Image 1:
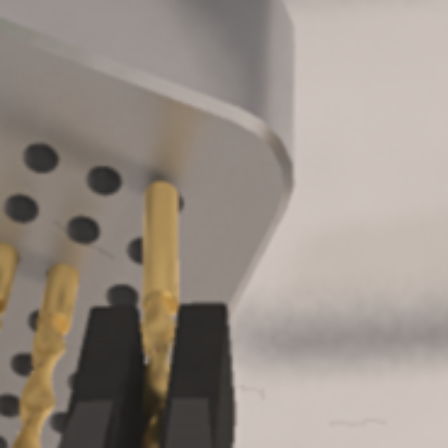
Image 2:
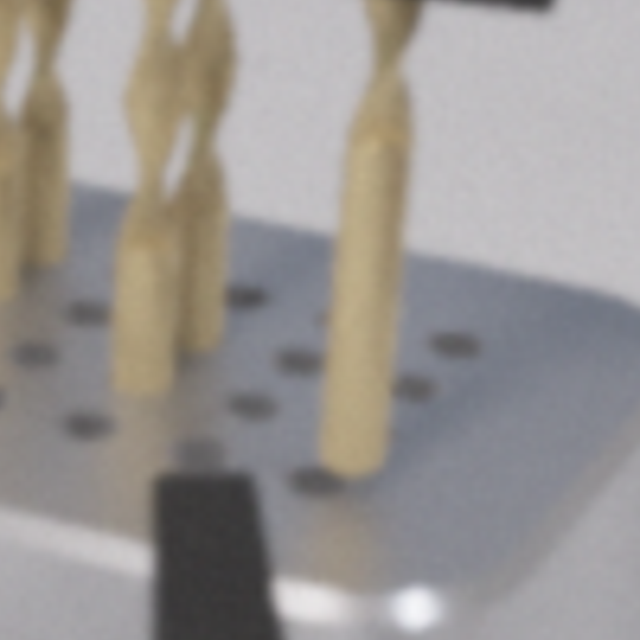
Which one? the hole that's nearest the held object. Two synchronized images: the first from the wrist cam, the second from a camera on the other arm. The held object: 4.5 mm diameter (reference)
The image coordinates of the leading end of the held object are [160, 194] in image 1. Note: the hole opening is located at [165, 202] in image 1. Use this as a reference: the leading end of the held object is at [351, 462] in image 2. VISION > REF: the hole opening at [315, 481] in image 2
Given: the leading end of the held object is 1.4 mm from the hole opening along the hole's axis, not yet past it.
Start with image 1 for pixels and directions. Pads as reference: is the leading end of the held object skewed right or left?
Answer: left
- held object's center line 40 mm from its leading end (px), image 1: [160, 386]
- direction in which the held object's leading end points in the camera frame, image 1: [-0.07, -0.64, 0.76]
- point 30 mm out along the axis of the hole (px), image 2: [348, 67]

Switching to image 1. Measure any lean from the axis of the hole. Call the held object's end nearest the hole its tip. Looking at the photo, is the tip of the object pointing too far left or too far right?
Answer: It's pointing too far left.

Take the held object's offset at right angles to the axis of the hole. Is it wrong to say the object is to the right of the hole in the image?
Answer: Yes

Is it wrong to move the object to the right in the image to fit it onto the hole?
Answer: No
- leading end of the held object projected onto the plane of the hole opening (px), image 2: [349, 480]
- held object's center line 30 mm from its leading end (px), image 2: [387, 56]
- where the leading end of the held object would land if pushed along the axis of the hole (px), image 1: [161, 188]

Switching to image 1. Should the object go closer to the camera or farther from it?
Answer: Farther

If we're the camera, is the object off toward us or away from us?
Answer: toward us

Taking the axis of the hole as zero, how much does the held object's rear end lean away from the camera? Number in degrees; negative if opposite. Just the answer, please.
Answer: -1

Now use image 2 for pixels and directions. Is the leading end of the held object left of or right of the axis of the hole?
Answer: right
